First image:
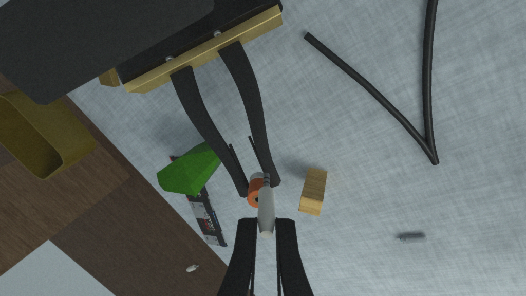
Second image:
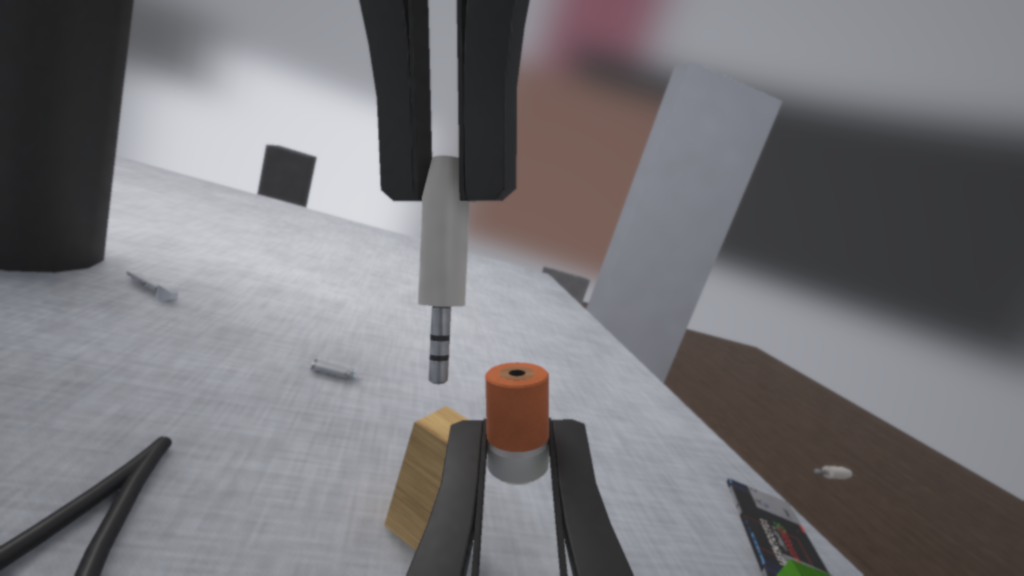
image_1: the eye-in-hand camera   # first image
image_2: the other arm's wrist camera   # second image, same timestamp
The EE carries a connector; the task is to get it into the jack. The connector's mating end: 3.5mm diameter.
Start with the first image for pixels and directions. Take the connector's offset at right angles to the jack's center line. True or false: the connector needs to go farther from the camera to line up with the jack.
True
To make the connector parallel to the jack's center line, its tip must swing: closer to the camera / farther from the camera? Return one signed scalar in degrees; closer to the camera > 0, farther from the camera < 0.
-10
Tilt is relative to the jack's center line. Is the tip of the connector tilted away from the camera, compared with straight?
No
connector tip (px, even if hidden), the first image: [266, 174]
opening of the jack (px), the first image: [258, 199]
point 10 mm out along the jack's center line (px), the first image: [257, 210]
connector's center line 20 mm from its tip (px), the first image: [266, 200]
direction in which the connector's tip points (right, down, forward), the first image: [0.01, -0.57, 0.82]
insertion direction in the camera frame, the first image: [0.02, -0.42, 0.91]
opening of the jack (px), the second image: [517, 373]
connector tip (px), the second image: [438, 382]
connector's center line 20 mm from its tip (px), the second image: [443, 270]
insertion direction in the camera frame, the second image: [0.01, 0.98, 0.20]
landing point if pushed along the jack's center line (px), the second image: [439, 413]
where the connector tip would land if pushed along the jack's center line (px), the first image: [266, 168]
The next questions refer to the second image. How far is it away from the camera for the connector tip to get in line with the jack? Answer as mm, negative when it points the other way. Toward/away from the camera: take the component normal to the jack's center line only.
17.5
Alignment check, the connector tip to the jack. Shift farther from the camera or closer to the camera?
farther
